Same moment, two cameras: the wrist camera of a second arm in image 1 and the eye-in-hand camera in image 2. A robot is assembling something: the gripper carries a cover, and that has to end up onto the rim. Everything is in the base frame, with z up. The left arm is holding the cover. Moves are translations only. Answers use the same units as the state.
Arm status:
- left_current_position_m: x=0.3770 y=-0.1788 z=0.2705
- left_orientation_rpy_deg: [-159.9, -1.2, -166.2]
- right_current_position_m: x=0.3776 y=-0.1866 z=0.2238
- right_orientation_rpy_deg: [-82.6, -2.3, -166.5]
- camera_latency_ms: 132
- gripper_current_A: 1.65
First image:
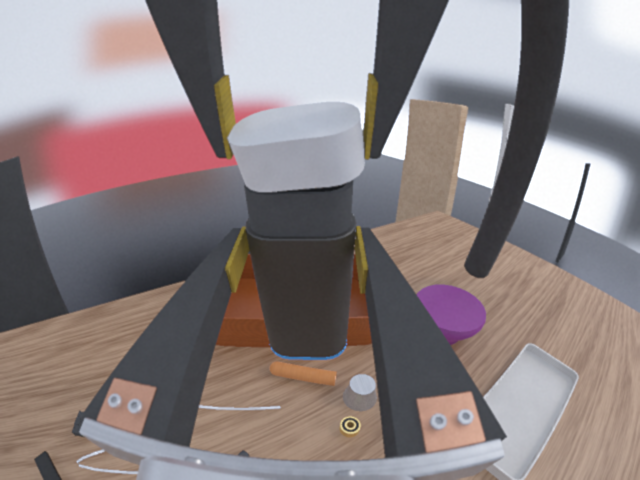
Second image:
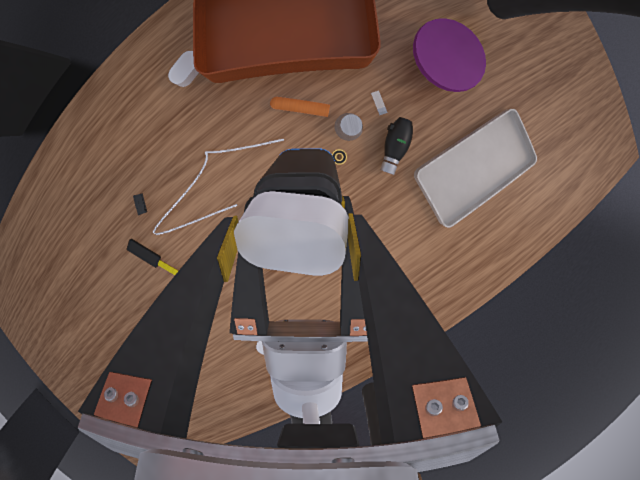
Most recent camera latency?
132 ms
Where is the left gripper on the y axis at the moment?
-0.1788
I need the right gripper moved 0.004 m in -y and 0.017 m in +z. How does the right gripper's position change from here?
x=0.0000 y=-0.0040 z=0.0170
